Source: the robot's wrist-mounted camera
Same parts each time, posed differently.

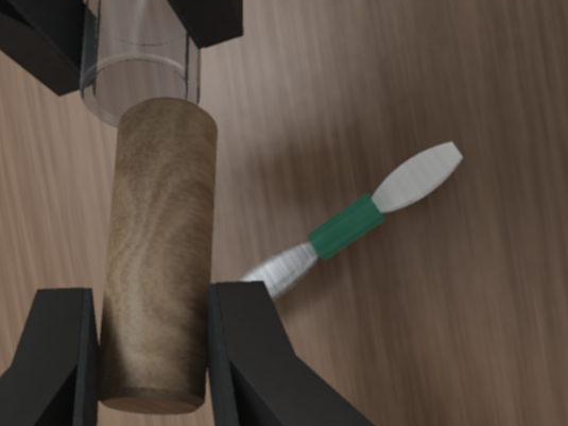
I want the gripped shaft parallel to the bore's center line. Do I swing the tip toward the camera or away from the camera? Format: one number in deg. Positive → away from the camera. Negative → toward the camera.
0
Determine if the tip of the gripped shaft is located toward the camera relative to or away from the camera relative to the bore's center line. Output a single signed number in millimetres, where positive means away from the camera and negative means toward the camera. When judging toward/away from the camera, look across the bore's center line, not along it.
-4.4
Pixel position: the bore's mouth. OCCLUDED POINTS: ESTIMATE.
[139, 97]

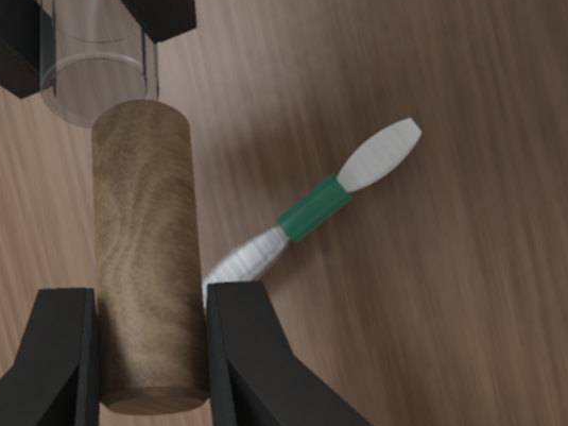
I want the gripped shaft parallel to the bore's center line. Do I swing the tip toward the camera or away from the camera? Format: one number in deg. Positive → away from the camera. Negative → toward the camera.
-2
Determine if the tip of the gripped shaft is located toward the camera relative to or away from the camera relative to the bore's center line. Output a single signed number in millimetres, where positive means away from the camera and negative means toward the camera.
-5.1
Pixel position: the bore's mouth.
[100, 95]

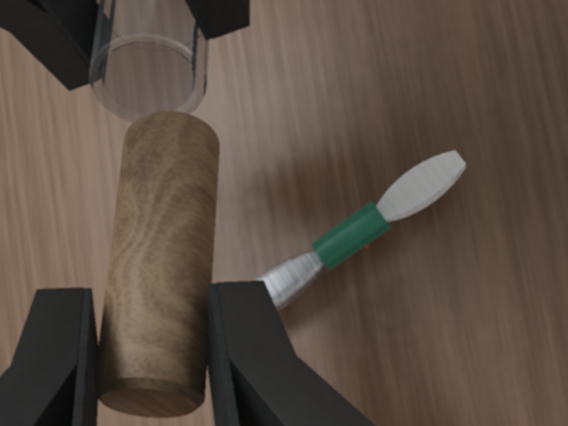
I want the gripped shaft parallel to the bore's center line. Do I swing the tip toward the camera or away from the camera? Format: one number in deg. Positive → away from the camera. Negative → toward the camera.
1
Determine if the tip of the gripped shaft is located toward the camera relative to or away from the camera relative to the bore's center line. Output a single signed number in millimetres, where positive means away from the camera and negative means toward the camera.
0.1
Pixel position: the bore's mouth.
[147, 84]

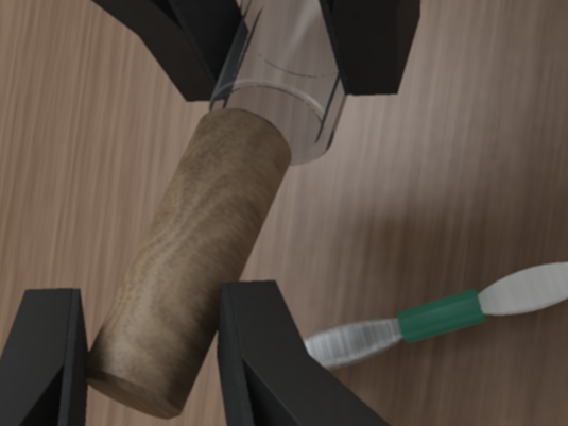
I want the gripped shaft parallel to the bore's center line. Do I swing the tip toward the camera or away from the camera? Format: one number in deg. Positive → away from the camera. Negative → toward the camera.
0
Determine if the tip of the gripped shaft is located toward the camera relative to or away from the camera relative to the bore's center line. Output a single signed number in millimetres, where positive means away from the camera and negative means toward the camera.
1.4
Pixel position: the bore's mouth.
[268, 127]

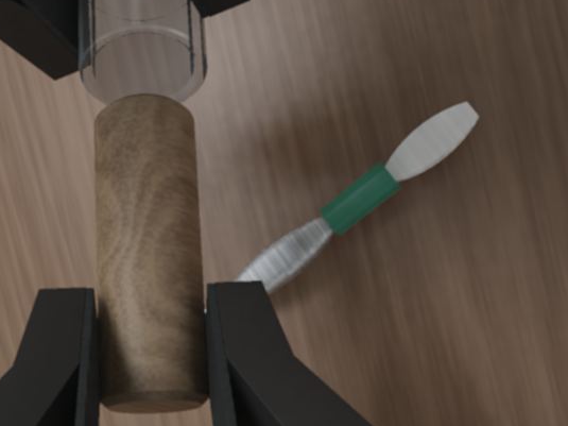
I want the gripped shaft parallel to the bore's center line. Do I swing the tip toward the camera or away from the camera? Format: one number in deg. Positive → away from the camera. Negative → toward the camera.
1
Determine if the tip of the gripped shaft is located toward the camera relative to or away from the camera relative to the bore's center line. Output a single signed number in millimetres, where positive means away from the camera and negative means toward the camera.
1.9
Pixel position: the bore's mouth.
[143, 74]

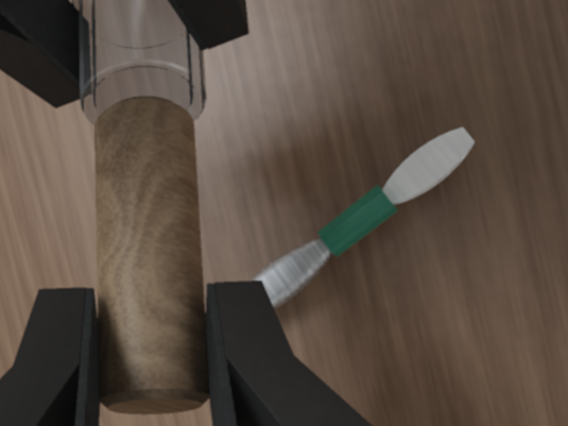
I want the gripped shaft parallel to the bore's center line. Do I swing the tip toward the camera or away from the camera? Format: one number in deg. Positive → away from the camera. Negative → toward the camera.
0
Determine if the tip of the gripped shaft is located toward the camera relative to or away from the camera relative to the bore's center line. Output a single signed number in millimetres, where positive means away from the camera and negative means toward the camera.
0.0
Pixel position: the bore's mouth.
[143, 104]

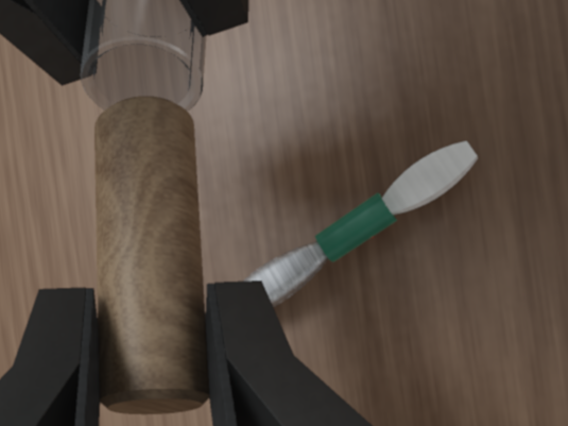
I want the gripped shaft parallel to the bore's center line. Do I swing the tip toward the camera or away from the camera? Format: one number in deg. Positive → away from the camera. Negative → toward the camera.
2
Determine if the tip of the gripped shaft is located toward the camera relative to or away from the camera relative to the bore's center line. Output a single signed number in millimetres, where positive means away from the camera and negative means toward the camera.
-1.5
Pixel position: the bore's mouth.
[141, 85]

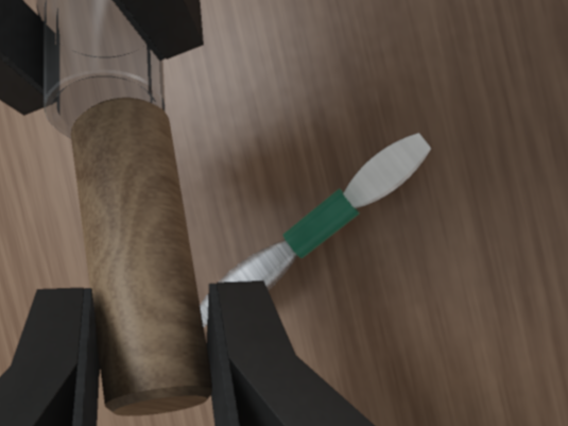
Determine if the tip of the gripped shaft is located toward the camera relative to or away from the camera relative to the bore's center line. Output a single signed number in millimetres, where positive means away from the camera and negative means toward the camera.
-5.1
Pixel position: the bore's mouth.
[105, 112]
